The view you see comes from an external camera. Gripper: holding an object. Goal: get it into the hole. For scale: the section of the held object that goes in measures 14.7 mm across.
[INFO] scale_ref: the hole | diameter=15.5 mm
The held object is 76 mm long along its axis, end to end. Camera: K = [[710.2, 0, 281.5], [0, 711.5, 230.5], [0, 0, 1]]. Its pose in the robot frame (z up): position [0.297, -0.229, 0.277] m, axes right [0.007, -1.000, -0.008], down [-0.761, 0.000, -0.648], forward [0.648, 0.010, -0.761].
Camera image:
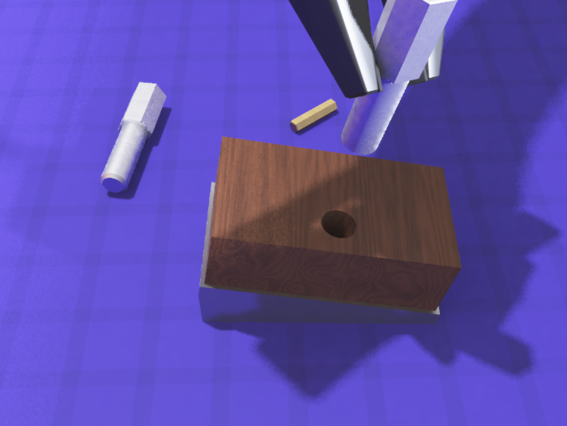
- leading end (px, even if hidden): (358, 142)
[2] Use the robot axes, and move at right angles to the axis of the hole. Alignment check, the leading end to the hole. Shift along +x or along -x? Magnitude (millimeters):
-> 5 mm -x
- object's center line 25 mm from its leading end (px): (378, 97)
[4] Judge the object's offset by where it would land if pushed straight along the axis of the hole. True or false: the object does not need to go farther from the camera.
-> True
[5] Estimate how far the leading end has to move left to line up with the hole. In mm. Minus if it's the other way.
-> -4
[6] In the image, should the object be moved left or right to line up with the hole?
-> Right
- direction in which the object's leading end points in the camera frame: [-0.19, 0.53, 0.83]
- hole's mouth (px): (338, 224)
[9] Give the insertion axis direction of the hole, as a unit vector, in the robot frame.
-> [0.00, 0.18, -0.98]
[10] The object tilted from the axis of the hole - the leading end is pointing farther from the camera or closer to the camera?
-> farther
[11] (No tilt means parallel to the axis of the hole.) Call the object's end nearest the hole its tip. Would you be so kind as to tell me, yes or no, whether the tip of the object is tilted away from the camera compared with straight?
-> Yes
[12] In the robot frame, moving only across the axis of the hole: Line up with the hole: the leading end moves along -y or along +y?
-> -y
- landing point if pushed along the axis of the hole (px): (333, 214)
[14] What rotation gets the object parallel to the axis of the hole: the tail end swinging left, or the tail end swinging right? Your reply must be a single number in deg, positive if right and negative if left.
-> -3
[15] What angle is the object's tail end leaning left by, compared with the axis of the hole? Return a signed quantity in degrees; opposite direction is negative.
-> -3
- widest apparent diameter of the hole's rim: 36 px
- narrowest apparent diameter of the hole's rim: 26 px
